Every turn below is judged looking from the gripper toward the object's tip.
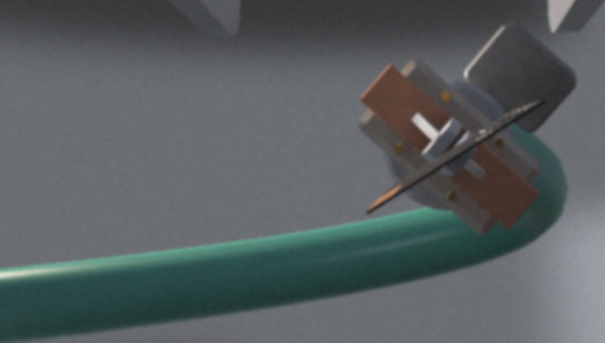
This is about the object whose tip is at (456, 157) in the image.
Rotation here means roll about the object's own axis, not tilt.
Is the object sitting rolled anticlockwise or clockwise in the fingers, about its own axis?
Anticlockwise
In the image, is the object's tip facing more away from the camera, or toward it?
Toward
